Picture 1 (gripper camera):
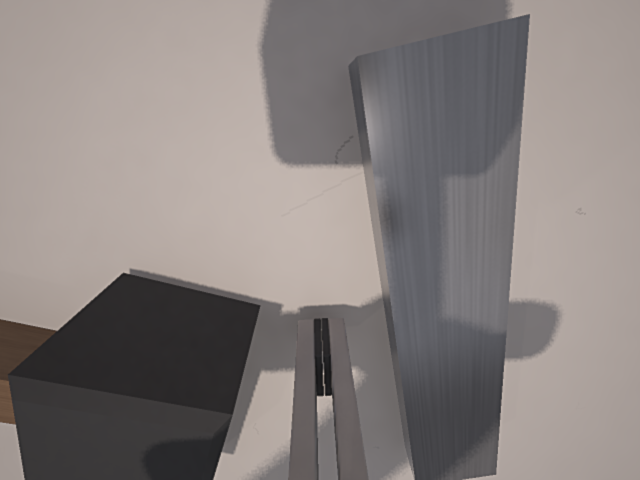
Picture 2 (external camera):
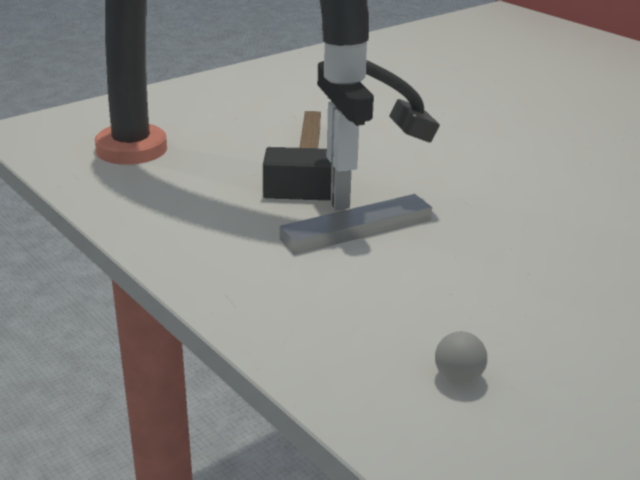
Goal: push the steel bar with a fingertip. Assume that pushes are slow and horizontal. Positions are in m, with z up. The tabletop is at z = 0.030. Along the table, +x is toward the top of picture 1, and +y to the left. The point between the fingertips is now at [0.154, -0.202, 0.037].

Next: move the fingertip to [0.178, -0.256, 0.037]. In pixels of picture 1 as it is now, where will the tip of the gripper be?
[483, 278]

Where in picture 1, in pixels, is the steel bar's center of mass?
[440, 322]

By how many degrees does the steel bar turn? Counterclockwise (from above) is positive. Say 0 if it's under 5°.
-19
